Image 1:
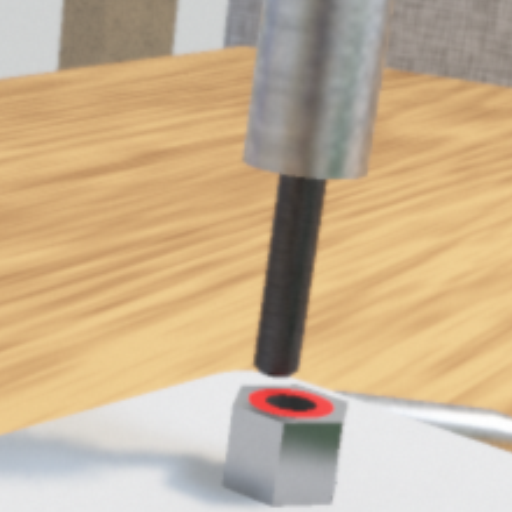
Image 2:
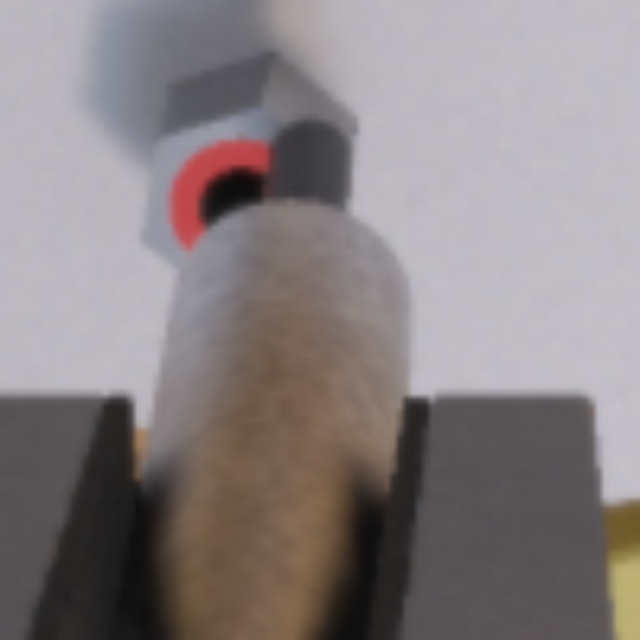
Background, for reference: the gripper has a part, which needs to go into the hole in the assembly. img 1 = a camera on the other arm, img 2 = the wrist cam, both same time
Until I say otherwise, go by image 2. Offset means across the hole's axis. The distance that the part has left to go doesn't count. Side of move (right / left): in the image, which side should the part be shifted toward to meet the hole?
Left

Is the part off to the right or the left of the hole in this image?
The right

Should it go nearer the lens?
No
